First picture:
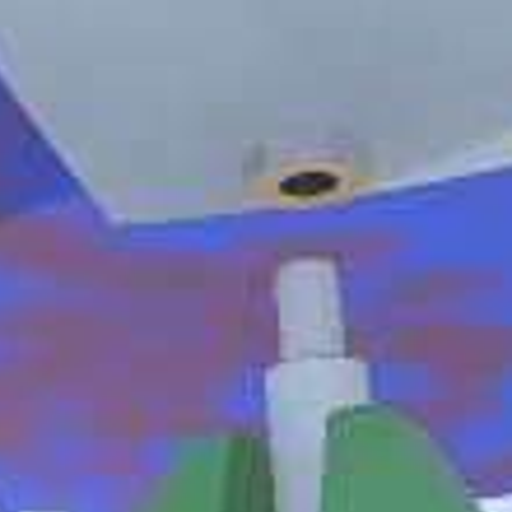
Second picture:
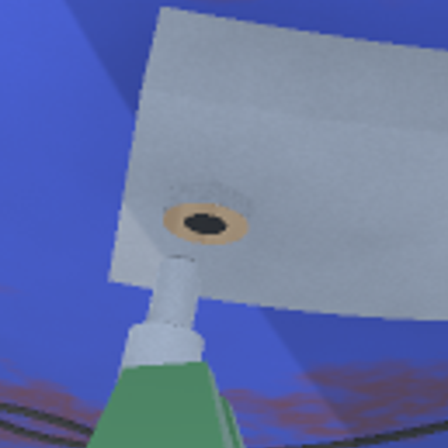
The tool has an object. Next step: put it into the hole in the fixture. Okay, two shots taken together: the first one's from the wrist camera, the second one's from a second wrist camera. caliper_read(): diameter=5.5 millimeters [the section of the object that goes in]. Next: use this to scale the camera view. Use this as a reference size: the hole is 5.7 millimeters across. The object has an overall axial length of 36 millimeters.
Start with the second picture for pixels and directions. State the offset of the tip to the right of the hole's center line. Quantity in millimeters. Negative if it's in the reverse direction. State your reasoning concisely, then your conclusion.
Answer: Tip at (181, 262), hole at (205, 224)
Gap along the axis ≈ 7.4 mm
Pushed straight in, it lands at (189, 216)
Its miss has a component of 16.8 px to the left
Scale that way ≈ 7.6 px/mm
Offset = 16.8 / 7.6 = 2.2 mm
=> -2.2
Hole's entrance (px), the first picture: (309, 184)
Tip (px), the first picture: (304, 263)
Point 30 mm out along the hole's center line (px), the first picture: (342, 482)
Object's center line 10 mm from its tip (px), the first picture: (314, 360)
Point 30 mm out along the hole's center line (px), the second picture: (171, 429)
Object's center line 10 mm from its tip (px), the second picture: (168, 330)
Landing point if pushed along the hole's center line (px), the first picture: (297, 196)
